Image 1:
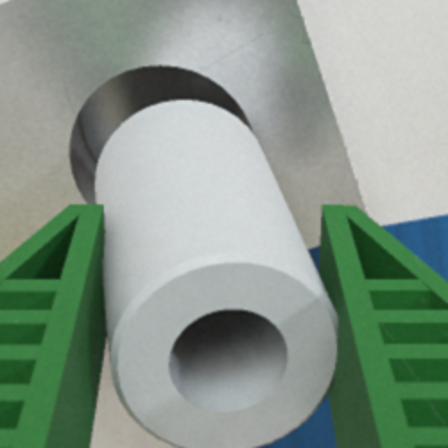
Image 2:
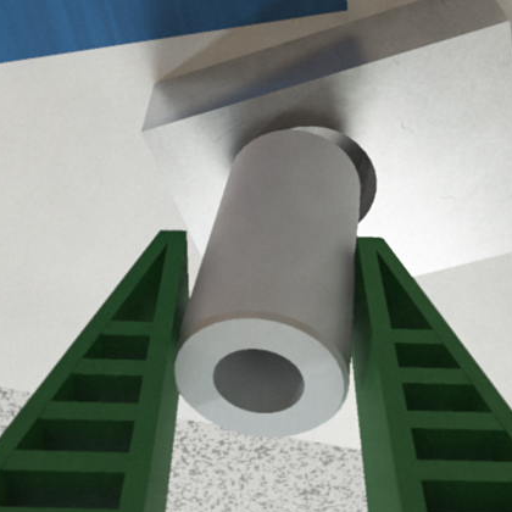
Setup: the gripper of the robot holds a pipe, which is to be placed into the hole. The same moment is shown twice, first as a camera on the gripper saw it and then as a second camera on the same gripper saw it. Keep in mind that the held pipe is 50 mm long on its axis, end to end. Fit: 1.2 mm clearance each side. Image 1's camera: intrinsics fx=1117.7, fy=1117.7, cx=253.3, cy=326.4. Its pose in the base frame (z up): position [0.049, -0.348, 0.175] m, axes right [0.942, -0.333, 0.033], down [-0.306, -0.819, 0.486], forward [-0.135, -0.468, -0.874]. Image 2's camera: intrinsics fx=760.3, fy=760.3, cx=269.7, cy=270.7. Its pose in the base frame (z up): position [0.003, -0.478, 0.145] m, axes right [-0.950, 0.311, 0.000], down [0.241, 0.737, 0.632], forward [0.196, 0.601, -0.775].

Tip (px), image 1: (182, 184)
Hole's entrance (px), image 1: (163, 157)
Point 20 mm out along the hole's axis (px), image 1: (157, 211)
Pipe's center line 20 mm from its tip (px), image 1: (197, 243)
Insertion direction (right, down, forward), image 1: [-0.03, -0.49, 0.87]
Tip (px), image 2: (293, 189)
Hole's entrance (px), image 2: (307, 189)
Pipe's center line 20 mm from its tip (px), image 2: (282, 253)
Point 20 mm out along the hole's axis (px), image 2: (311, 252)
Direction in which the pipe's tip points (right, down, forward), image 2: [0.12, -0.62, 0.78]
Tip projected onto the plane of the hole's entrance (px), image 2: (293, 177)
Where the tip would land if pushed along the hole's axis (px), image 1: (183, 173)
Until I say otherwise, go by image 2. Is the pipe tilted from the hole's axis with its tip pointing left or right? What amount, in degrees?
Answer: 7 degrees right
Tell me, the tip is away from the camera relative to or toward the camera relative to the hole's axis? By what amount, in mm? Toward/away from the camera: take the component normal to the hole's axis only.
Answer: 2.9 mm toward
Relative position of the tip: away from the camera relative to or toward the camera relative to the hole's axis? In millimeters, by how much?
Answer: 2.9 mm toward
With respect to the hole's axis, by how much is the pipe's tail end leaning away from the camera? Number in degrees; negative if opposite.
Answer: -1
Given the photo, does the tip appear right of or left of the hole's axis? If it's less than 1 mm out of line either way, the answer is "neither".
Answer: Left
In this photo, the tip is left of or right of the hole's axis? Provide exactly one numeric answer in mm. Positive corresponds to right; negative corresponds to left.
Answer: -2.6
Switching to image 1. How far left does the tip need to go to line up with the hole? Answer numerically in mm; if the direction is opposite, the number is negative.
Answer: +3.1
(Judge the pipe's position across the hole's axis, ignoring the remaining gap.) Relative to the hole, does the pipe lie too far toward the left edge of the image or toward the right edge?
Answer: It lies too far toward the right edge.
